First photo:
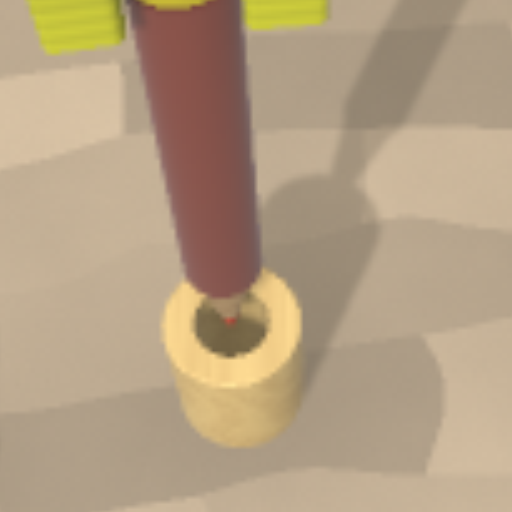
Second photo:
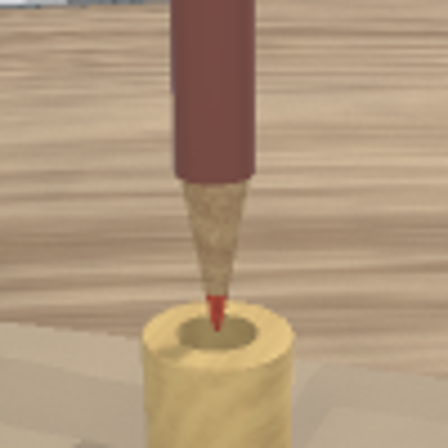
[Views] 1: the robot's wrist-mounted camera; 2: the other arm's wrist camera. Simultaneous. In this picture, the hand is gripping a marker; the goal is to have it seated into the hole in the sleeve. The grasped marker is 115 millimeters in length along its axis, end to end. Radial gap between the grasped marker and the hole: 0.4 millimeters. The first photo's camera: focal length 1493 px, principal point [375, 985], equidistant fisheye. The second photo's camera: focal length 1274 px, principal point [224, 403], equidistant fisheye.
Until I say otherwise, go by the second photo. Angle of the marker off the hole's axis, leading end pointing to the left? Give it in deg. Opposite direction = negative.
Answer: 0
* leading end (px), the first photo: [231, 322]
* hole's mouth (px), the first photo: [231, 322]
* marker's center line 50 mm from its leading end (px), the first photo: [212, 190]
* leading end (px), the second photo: [217, 329]
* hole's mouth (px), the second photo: [216, 332]
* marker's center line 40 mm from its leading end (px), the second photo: [213, 68]
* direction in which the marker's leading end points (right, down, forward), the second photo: [0.01, 0.86, 0.50]
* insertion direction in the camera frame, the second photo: [0.01, 0.86, 0.50]
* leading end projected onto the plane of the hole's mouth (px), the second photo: [217, 331]
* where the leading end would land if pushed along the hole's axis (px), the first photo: [231, 323]
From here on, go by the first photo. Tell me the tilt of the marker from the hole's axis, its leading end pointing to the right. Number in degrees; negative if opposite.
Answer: 0
